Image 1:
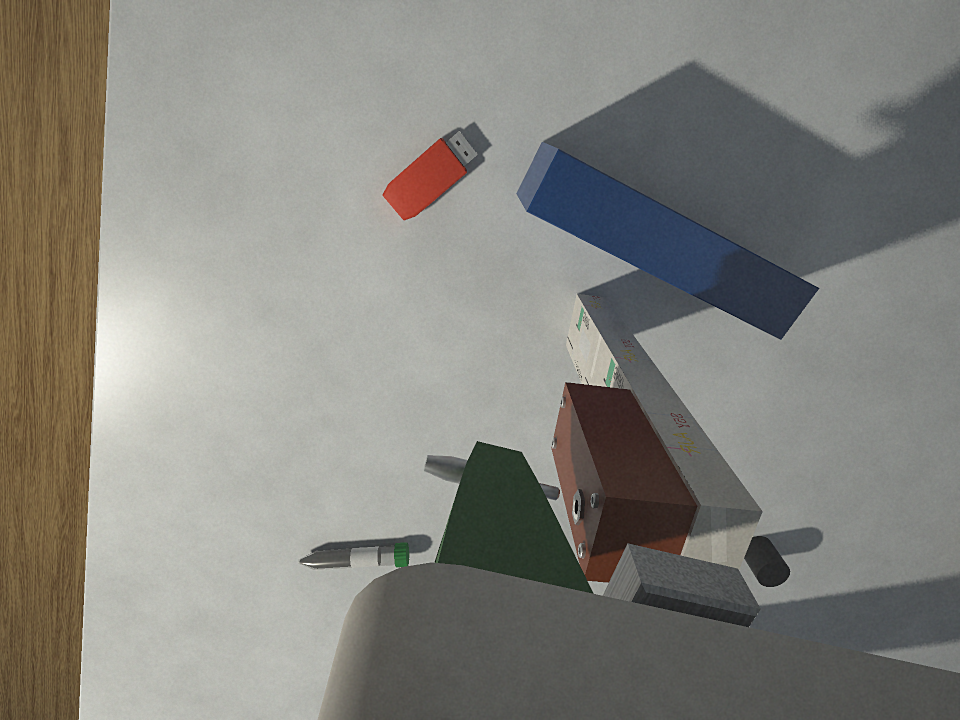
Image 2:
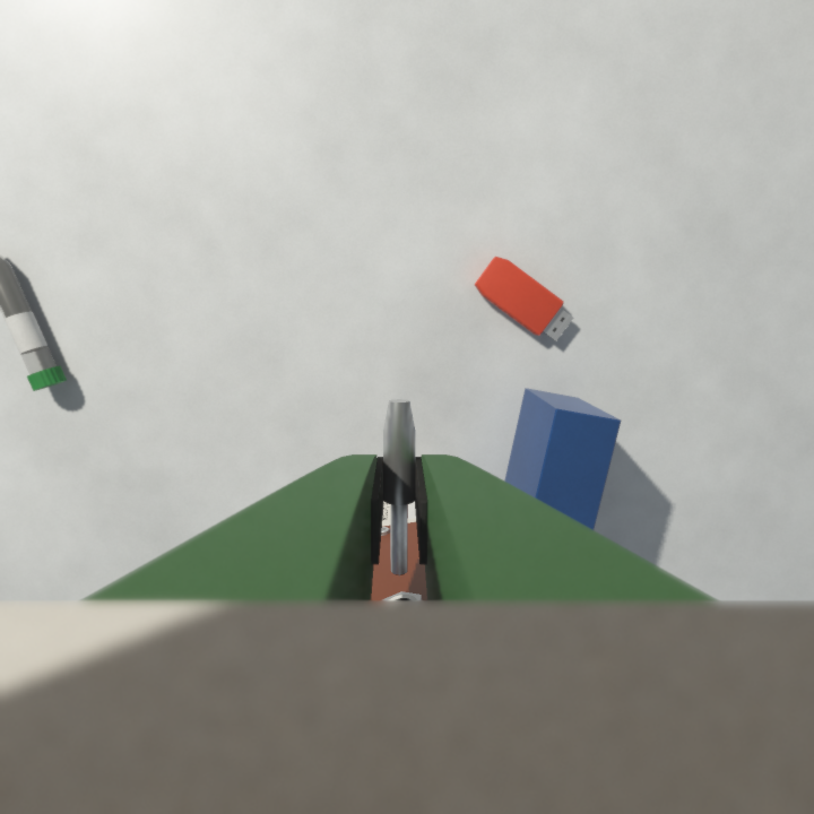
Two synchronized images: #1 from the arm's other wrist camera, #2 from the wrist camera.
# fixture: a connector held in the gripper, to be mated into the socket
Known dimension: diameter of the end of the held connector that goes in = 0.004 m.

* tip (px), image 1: (558, 494)
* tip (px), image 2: (399, 573)
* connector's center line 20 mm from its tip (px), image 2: (399, 491)
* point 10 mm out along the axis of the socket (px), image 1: (543, 503)
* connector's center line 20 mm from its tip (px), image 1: (494, 479)
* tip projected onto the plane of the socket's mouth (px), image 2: (402, 591)
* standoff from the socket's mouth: 5 mm
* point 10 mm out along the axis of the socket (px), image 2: (395, 562)
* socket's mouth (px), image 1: (576, 506)
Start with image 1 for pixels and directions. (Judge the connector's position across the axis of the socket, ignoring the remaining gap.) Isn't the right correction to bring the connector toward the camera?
Yes
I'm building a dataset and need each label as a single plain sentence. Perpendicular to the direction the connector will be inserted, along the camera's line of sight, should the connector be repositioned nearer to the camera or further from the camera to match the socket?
It should be repositioned nearer to the camera.
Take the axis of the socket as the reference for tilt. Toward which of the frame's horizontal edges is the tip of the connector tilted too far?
Toward the bottom edge
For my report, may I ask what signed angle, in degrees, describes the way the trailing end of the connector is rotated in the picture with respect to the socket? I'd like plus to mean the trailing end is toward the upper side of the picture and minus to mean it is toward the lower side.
+7°
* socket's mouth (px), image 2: (401, 602)
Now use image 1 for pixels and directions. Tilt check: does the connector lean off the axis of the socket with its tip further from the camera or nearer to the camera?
further
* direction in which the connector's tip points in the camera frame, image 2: [0.00, 0.99, 0.14]
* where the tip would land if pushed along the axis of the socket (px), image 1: (573, 495)
